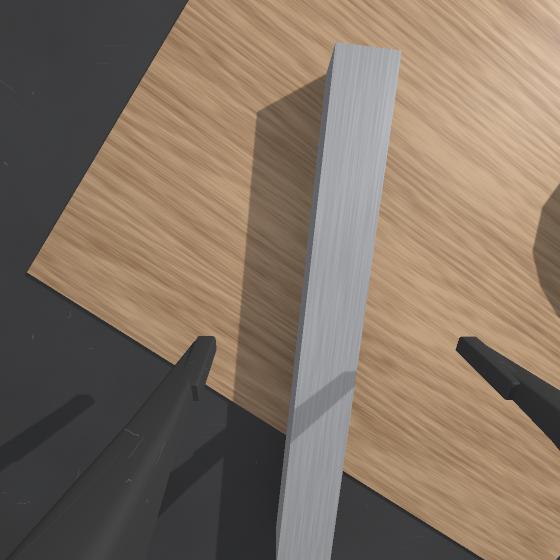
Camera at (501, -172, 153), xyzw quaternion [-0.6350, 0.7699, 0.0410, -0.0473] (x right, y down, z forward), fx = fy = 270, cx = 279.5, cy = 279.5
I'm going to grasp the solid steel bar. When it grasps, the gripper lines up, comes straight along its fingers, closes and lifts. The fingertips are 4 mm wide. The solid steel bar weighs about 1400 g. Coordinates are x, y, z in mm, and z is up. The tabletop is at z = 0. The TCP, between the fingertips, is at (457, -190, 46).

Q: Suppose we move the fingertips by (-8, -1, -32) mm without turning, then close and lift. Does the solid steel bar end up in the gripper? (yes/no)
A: yes

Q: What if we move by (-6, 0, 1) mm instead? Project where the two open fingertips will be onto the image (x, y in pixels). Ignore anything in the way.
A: (219, 358) and (459, 358)

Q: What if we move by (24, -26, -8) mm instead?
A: (267, 273) and (497, 274)

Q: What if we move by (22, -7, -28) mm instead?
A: (232, 278) and (429, 280)

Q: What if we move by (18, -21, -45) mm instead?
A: (263, 278) and (437, 279)

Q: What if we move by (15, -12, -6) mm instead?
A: (239, 298) and (471, 299)

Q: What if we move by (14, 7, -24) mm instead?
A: (207, 301) and (408, 302)
